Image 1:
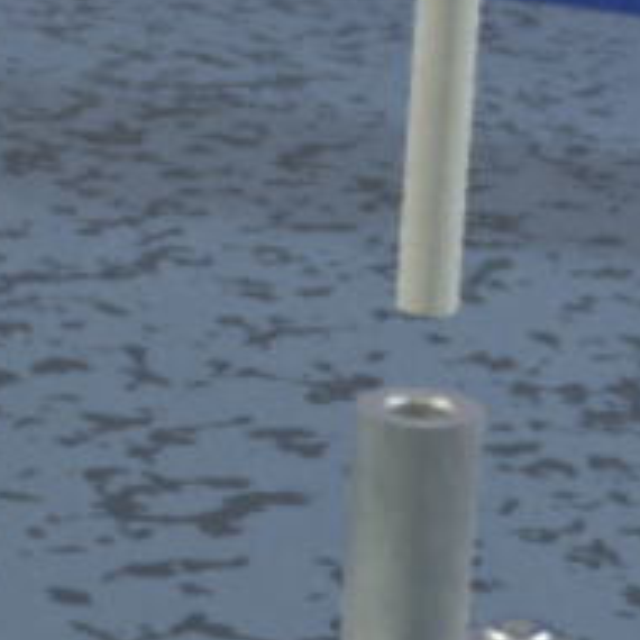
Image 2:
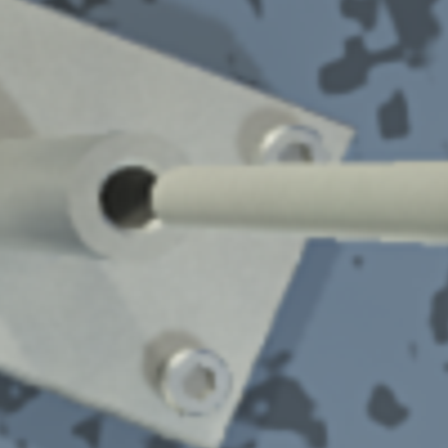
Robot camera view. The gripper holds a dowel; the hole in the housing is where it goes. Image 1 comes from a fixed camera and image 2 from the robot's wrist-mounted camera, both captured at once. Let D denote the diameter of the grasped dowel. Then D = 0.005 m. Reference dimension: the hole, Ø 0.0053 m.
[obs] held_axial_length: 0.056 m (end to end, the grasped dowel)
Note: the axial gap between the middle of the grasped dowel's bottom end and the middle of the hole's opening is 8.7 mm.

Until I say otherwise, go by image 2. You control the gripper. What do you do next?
It's lined up and straight, so guide it straight in.
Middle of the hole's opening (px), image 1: (419, 407)
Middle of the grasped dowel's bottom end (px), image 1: (426, 307)
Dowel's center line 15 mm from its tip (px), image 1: (439, 129)
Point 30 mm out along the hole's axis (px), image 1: (444, 52)
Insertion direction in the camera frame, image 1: [-0.10, 0.95, 0.29]
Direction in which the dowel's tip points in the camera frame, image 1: [-0.10, 0.95, 0.29]
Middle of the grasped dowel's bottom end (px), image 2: (184, 198)
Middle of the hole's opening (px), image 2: (134, 197)
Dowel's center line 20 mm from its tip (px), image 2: (322, 200)
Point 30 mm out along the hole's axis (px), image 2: (333, 201)
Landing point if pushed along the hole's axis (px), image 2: (134, 197)
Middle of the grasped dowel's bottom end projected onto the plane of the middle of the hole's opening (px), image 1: (419, 407)
